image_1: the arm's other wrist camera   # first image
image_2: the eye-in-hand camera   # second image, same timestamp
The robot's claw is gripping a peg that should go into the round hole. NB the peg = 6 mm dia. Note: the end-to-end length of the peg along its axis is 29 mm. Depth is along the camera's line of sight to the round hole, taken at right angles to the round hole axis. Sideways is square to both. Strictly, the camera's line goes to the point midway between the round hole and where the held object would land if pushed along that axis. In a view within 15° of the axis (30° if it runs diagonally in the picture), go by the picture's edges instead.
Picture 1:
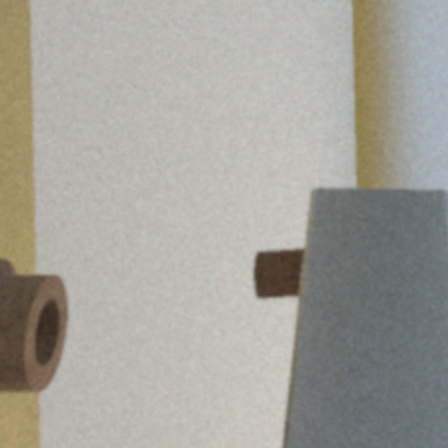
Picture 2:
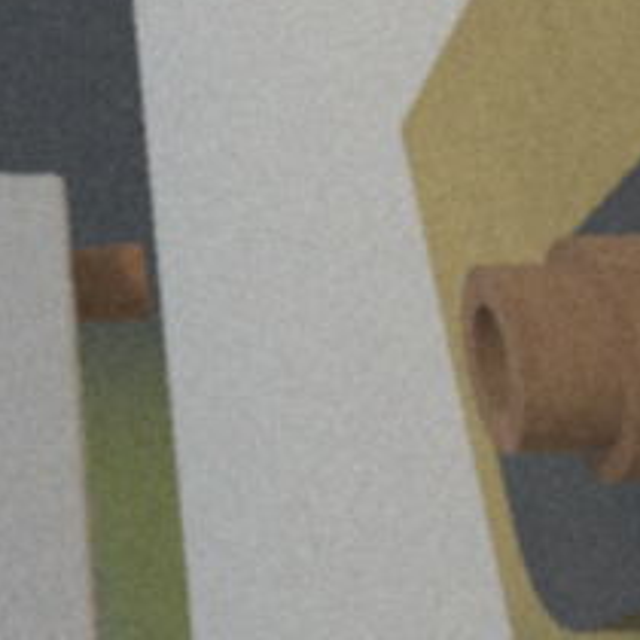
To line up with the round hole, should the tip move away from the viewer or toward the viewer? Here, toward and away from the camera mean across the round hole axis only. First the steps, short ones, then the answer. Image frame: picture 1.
Picture 1: tip at (258, 274), round hole at (47, 331)
Picture 2: tip at (145, 280), round hole at (490, 357)
Let g be the gap along the axis, d the offset away from picture 1's camera, and s the offset downward in picture 1
s ≈ -6.6 mm
In picture 1 it looks 26.4 mm out along the axis: 0.93 g + 0.36 d + 0.01 s = 26.4
In picture 2 it looks -6.4 mm across the axis (down is positive): -0.99 d + 0.17 s = -6.4
Solving: g = 26.4 mm, d = 5.3 mm
Answer: Toward

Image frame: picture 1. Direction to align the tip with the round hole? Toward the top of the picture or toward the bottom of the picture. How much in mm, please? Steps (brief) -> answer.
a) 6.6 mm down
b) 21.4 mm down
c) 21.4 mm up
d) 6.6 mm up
Tip at (258, 274), round hole at (47, 331)
Gap along the axis ≈ 26.2 mm
Pushed straight in, it lands at (69, 277)
Its miss has a component of 54.8 px toward the top of the picture
Scale that way ≈ 8.3 px/mm
Offset = 54.8 / 8.3 = 6.6 mm
Answer: a

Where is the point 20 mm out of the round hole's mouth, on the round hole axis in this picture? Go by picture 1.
(201, 330)

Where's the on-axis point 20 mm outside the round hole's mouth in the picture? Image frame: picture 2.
(236, 361)

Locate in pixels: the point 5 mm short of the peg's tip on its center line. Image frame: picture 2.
(87, 285)

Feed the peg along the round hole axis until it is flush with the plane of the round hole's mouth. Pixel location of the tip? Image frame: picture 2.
(455, 275)

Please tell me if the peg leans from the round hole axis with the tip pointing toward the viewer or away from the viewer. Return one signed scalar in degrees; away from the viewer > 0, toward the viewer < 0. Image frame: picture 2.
-3
